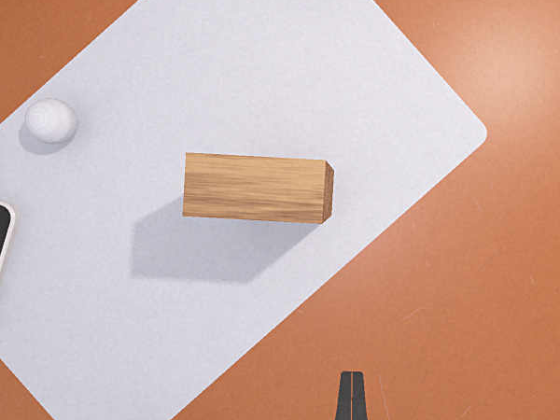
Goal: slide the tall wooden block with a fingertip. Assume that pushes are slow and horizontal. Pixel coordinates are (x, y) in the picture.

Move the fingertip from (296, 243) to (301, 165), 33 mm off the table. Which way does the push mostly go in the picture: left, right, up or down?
up

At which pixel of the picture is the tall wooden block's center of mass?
(271, 189)

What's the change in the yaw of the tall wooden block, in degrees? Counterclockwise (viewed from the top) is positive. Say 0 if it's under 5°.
43
